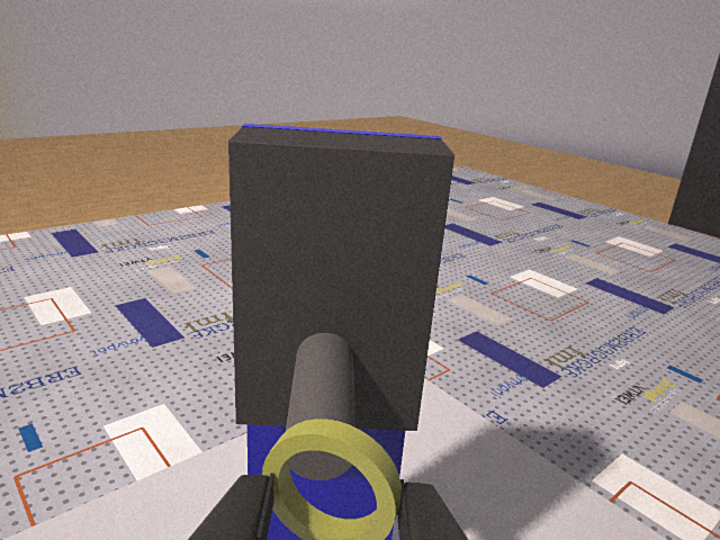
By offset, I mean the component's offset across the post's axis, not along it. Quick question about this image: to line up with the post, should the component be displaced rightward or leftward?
It should be displaced leftward.
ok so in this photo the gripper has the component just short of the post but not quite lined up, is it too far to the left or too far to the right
too far to the right
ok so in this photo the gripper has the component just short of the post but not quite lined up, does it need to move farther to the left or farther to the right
farther to the left
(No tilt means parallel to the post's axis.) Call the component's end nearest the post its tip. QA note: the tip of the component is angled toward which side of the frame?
Right
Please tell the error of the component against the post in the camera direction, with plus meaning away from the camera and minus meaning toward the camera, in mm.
-7.3 mm
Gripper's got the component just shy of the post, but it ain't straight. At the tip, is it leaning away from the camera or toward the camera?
Away
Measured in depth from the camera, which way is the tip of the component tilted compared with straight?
Away from the camera
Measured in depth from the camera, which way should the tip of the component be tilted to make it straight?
Toward the camera
